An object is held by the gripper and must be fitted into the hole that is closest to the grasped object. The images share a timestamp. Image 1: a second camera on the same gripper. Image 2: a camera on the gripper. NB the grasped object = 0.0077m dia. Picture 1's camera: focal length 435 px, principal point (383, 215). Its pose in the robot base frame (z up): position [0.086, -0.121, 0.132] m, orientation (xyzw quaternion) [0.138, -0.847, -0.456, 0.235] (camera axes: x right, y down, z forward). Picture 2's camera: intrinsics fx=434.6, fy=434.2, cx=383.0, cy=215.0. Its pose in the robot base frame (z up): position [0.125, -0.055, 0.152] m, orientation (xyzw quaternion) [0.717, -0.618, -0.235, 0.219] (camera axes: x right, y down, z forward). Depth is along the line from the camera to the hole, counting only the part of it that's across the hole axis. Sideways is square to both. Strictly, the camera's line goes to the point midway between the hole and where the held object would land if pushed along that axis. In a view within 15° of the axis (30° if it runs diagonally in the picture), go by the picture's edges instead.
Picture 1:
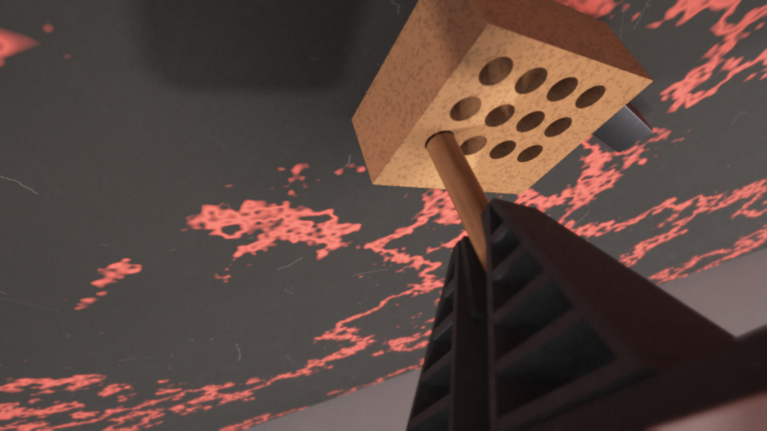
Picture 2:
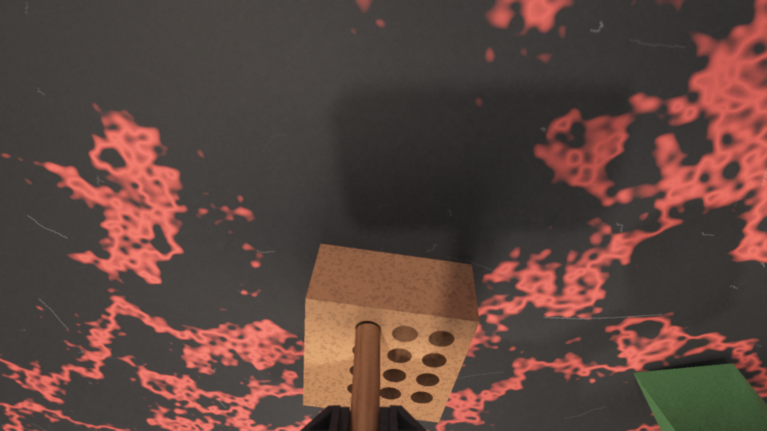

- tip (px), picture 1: (440, 142)
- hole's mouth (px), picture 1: (439, 141)
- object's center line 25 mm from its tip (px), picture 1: (480, 221)
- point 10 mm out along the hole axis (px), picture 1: (453, 171)
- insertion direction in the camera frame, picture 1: [-0.27, -0.84, 0.47]
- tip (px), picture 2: (368, 330)
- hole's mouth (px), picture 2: (368, 329)
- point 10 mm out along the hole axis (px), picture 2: (364, 357)
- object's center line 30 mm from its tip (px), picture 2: (364, 427)
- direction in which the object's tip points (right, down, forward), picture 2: [0.00, -0.61, 0.80]
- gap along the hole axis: 0.4 mm
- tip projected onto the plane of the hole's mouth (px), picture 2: (368, 329)
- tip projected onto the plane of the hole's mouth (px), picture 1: (439, 141)
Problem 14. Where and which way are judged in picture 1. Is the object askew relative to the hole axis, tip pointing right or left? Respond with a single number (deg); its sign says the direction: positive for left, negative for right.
2.5
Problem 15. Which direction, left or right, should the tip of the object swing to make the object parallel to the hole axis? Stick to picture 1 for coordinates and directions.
right
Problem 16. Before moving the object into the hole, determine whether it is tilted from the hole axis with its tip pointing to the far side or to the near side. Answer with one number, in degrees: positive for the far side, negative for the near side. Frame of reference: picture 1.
2.8
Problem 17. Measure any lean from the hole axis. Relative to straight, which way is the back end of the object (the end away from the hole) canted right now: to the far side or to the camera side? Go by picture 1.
Camera side
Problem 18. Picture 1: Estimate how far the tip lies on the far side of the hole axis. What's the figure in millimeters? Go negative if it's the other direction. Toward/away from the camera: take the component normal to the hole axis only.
0.0
